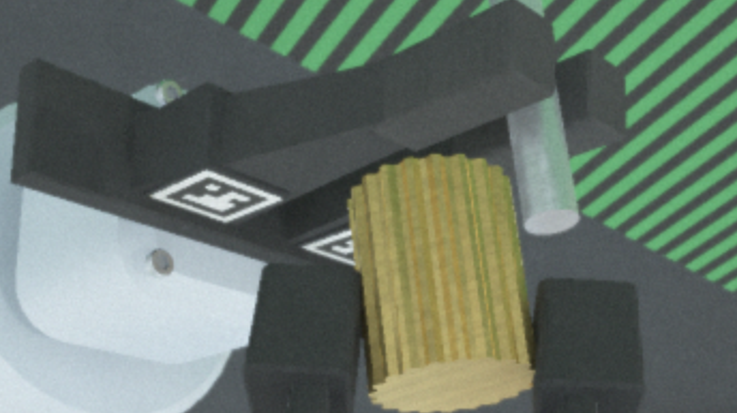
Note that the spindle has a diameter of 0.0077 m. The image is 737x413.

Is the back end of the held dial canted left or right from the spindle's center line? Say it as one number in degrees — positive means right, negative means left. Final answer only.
0
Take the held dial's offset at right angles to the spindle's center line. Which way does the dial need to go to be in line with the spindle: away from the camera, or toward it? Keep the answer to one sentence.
It needs to go away from the camera.
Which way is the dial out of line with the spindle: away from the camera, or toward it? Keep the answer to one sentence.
It is out of line toward the camera.
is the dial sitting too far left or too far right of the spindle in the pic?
too far left
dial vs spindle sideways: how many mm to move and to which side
14.8 mm, right
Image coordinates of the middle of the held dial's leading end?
(429, 195)
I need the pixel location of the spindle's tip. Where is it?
(551, 222)
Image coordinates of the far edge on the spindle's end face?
(552, 233)
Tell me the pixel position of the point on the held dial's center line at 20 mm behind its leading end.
(450, 356)
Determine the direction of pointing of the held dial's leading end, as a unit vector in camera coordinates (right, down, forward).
[-0.12, -0.95, 0.29]
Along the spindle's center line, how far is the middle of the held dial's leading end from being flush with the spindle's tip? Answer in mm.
5.5 mm
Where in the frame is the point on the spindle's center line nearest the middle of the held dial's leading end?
(557, 258)
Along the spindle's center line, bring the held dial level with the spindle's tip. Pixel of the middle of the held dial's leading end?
(423, 153)
